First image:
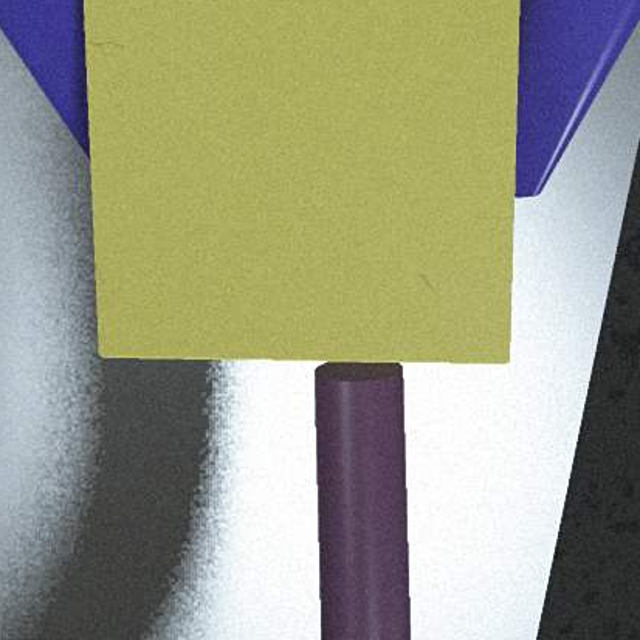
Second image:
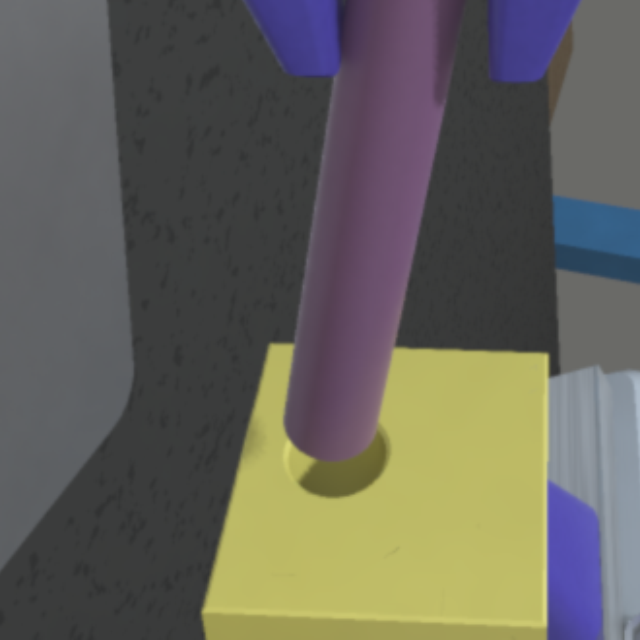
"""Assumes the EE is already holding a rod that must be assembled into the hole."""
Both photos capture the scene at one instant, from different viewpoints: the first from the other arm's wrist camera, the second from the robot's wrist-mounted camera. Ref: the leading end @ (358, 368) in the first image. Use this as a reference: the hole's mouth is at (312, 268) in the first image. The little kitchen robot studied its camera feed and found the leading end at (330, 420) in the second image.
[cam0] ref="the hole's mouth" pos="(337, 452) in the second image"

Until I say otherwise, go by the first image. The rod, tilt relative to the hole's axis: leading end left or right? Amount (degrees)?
1° left

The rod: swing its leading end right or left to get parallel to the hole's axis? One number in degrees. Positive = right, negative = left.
1

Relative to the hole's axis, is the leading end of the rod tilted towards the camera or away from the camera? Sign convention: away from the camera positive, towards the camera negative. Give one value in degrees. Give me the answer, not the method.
10

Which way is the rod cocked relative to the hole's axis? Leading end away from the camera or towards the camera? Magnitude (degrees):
10° away

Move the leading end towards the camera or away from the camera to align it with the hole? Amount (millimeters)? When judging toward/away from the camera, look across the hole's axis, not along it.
0.8 mm away

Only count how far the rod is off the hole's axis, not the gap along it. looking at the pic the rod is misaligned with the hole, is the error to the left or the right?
to the right

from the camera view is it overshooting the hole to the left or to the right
to the right
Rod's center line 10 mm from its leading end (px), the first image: (362, 493)
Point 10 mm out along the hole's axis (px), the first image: (313, 385)
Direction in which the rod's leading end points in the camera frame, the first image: [-0.03, -1.00, 0.02]
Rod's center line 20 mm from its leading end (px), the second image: (364, 234)
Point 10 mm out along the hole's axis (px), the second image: (330, 366)
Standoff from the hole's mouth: 8.3 mm
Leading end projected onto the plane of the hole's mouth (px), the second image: (336, 491)
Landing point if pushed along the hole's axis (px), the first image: (358, 271)
